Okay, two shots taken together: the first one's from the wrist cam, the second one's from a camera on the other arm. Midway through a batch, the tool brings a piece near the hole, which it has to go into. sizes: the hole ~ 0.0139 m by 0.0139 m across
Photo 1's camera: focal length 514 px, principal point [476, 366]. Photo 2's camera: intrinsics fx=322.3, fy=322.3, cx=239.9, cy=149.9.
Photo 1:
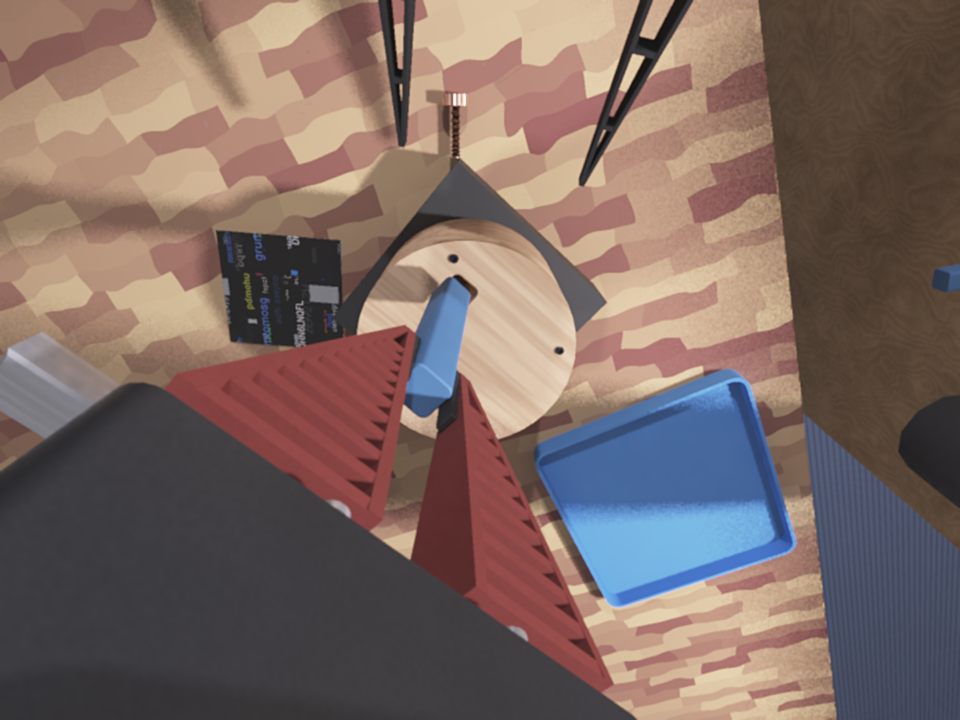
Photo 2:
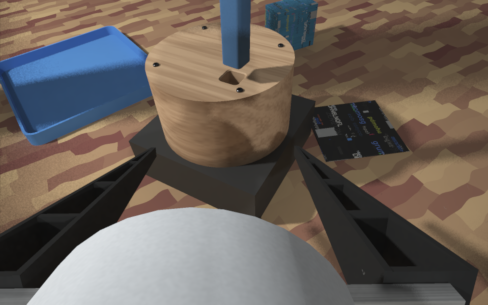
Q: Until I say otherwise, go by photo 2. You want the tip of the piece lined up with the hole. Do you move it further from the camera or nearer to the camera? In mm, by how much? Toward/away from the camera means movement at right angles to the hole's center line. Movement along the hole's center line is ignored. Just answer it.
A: 2.1 mm further
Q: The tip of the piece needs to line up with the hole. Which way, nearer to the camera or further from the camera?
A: Further
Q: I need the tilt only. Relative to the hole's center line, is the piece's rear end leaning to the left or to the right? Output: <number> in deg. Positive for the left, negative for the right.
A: -2
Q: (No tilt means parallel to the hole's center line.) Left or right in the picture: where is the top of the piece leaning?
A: Right
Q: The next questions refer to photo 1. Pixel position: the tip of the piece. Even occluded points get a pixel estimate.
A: [450, 295]
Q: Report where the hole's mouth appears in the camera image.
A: [457, 293]
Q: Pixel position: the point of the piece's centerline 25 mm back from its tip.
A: [445, 313]
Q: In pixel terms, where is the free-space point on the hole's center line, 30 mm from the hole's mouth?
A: [455, 314]
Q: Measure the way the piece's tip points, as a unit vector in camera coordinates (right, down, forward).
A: [0.05, -0.42, 0.91]
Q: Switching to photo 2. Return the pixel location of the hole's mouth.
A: [232, 76]
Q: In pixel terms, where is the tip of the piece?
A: [236, 62]
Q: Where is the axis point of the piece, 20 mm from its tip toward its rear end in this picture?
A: [235, 31]
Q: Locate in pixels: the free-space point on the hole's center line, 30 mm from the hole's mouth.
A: [229, 33]
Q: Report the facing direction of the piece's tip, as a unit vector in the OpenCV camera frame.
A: [0.00, 0.69, 0.72]
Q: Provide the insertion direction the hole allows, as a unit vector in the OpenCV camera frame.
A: [0.04, 0.69, 0.72]
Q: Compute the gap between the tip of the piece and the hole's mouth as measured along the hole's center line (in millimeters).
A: 11.9
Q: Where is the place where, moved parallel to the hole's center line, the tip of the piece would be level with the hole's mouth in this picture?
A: [237, 78]
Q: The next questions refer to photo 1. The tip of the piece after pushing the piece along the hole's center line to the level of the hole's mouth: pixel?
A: [452, 287]
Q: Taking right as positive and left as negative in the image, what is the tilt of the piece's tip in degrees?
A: 2°
